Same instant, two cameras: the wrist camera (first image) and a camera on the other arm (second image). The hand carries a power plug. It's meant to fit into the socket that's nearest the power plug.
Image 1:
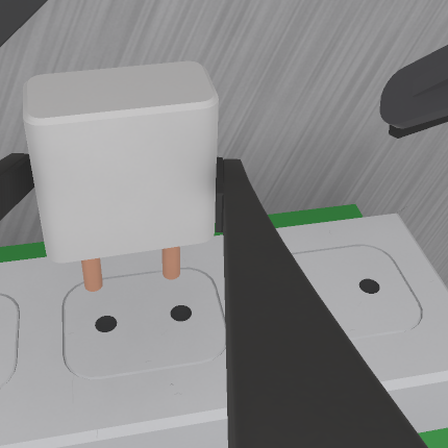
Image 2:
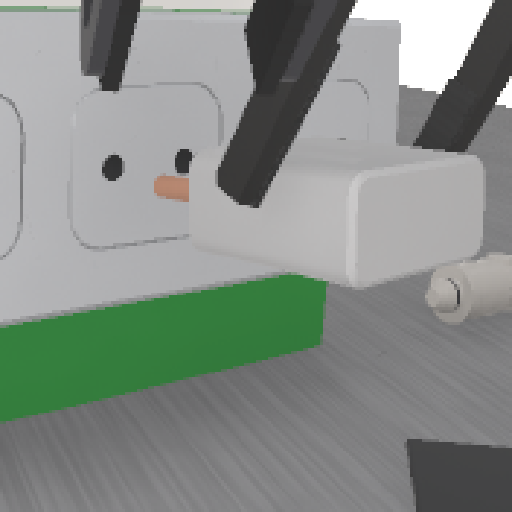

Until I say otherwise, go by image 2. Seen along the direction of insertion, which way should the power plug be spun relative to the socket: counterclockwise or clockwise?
It should be spun clockwise.

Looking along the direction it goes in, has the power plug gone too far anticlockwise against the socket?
Yes
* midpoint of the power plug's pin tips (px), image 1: (133, 280)

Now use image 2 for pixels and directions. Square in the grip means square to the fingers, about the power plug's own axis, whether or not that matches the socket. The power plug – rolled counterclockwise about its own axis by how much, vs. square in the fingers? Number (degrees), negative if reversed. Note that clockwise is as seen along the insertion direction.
+14
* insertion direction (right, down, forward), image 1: [-0.01, 0.84, 0.55]

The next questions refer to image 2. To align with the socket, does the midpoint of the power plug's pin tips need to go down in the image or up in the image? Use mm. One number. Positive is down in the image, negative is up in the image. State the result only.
-1.0

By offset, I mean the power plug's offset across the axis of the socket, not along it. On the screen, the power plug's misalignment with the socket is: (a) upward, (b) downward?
(b) downward
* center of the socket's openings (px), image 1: (143, 318)
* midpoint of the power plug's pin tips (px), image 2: (197, 180)
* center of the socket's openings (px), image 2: (149, 164)

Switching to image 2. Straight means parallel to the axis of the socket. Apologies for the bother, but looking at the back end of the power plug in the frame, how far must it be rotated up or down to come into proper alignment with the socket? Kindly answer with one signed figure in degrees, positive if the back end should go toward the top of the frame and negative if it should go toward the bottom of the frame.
-2°

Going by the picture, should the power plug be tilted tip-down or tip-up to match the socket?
tip-up
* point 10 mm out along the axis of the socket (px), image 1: (141, 290)
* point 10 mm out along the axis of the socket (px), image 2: (182, 171)

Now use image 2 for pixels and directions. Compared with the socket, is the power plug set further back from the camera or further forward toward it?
Further back

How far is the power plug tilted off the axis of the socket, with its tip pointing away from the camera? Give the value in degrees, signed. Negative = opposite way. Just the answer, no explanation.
+1

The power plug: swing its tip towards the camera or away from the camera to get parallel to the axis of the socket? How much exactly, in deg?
towards, 1°
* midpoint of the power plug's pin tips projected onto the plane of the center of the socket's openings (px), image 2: (156, 171)
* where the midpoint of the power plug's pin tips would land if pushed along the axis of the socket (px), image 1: (135, 315)
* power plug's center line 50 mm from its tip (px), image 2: (400, 214)
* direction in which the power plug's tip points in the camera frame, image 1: [-0.02, 0.81, 0.58]

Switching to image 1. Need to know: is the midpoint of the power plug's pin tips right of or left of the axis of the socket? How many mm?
left, 2.0 mm

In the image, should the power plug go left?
No
